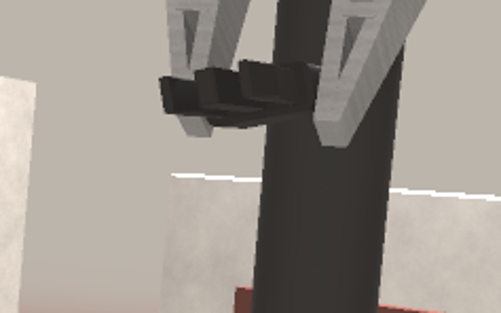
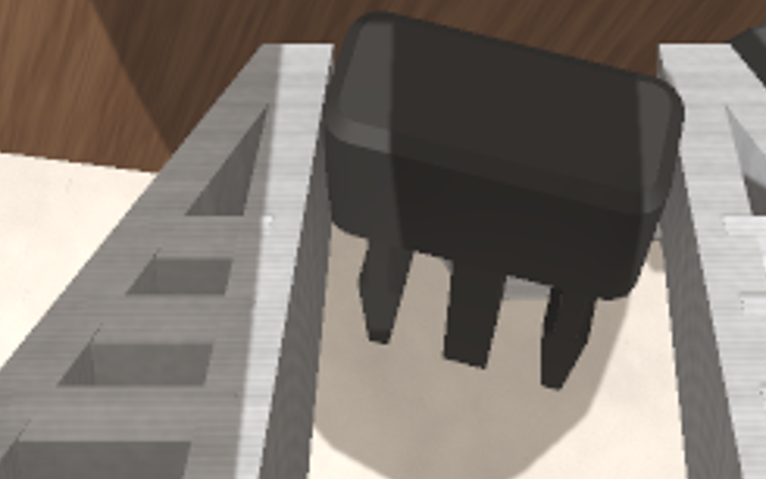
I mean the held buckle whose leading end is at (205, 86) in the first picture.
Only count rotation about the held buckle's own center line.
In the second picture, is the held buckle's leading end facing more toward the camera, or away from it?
away
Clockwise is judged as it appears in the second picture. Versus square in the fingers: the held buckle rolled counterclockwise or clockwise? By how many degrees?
clockwise, 14 degrees
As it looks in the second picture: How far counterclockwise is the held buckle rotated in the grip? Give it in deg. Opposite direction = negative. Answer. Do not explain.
-14
